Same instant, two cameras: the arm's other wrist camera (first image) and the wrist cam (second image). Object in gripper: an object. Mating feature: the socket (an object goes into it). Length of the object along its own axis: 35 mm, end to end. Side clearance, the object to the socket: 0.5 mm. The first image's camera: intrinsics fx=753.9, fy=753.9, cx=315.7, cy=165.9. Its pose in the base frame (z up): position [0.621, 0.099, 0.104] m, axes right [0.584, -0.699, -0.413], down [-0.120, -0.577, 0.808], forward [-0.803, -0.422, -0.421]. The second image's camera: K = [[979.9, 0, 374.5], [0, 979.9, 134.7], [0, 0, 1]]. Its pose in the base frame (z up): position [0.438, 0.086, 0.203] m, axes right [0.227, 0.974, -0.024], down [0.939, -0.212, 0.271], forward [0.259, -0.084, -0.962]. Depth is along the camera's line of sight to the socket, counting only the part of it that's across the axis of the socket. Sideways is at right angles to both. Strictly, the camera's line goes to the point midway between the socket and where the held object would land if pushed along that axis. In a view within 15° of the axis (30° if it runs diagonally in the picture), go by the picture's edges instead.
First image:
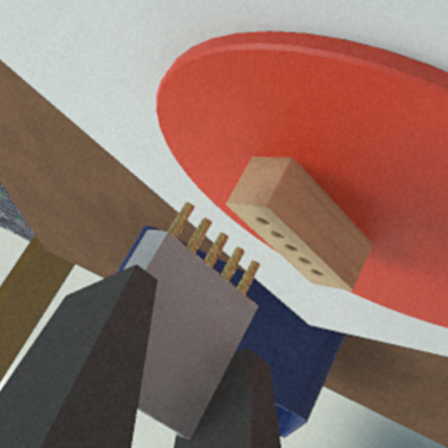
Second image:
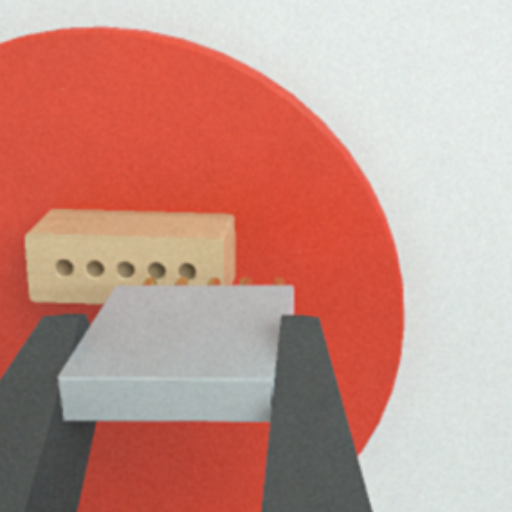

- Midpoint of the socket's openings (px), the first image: [291, 248]
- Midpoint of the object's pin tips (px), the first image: [224, 235]
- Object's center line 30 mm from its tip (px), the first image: [143, 380]
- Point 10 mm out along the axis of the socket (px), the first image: [270, 291]
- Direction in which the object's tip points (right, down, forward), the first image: [0.42, -0.80, 0.43]
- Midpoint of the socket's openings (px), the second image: [125, 270]
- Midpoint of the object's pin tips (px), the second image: [214, 282]
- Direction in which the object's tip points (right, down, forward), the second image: [0.01, -0.27, 0.96]
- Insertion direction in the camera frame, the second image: [0.02, -0.27, 0.96]
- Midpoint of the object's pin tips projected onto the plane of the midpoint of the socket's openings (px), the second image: [222, 265]
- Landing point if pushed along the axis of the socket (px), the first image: [240, 205]
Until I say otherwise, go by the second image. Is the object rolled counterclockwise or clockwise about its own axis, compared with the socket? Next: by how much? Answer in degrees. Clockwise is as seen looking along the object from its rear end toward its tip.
Counterclockwise, 1.5 degrees
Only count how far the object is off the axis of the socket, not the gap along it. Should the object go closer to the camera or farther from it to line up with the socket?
Farther
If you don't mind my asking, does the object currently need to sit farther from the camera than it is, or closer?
farther
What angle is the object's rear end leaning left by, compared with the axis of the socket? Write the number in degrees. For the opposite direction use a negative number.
-0.5
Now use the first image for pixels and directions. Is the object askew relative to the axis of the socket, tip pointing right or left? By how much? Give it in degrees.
Right, 0.4 degrees
